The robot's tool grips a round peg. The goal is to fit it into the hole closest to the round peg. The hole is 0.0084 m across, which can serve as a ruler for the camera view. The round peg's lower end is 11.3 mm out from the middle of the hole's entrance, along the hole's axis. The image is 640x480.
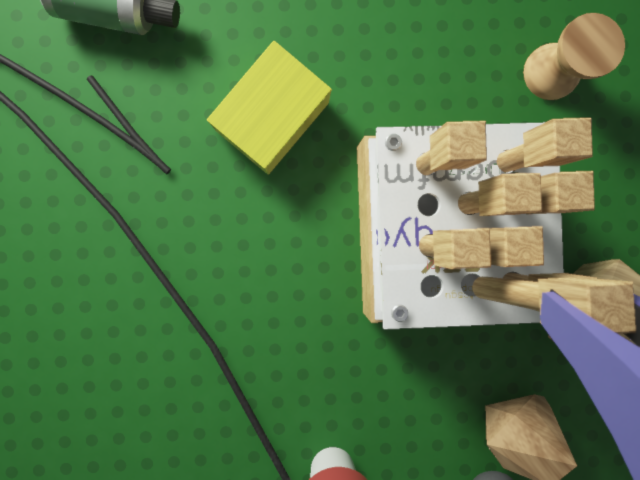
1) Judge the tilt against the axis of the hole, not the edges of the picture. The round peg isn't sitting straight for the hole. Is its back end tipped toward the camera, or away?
Away
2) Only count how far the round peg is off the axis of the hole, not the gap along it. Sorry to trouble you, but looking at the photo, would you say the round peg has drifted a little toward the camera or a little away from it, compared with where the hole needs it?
toward
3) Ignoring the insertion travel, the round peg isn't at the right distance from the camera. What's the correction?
Move it farther from the camera.
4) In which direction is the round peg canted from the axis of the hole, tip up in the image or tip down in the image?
Down
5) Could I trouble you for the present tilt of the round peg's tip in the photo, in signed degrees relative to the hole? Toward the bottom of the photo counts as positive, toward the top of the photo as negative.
+3°
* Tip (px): (483, 287)
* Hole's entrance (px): (472, 284)
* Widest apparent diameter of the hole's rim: 23 px
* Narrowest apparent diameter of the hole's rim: 23 px
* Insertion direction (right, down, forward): [-0.03, 0.00, 1.00]
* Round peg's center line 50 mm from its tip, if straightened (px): (572, 312)
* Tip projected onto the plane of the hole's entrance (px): (470, 283)
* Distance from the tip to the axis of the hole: 0.8 mm
